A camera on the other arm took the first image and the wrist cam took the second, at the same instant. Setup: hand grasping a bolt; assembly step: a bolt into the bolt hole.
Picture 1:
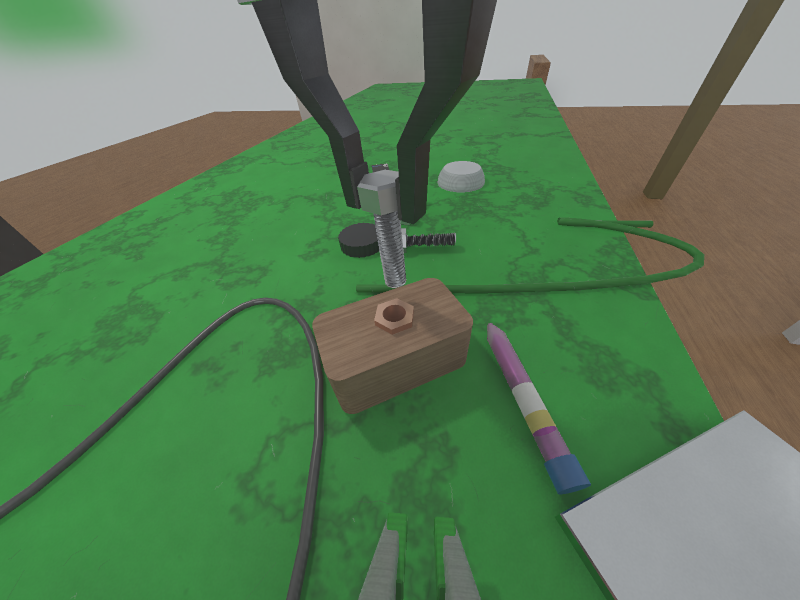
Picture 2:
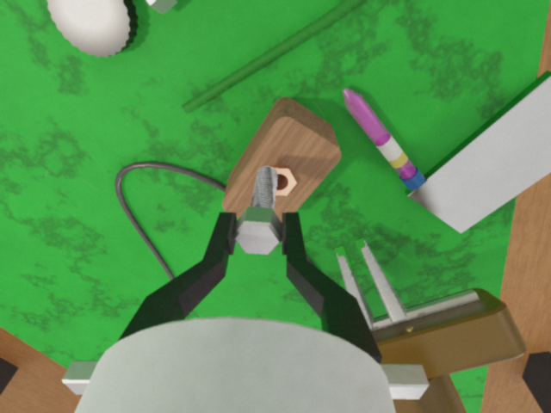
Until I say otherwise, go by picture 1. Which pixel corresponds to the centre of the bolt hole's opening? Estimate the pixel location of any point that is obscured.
(394, 313)
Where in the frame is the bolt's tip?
(395, 281)
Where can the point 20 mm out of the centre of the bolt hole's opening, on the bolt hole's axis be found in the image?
(391, 284)
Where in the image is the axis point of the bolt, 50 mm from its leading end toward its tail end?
(383, 189)
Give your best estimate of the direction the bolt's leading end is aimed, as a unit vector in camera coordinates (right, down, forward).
[0.09, 0.73, 0.68]
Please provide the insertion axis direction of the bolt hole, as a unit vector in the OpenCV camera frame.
[0.06, 0.71, 0.70]
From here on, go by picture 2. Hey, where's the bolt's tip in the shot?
(267, 174)
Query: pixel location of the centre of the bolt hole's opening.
(278, 182)
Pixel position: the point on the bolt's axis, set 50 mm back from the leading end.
(258, 233)
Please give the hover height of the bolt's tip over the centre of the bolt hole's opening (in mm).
11 mm
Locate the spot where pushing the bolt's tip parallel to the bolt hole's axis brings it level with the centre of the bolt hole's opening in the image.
(268, 165)
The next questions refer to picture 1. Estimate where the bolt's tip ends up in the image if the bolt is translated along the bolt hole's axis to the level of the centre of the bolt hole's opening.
(397, 295)
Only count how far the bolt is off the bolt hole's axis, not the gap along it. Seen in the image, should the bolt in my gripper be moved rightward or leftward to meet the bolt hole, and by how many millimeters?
Leftward, 2 mm
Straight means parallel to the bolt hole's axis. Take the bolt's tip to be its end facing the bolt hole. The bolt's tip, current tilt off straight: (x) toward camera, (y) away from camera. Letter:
x
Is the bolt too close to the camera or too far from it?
Too far
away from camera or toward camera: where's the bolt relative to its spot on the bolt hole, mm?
away from camera, 13 mm
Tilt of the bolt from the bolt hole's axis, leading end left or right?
right
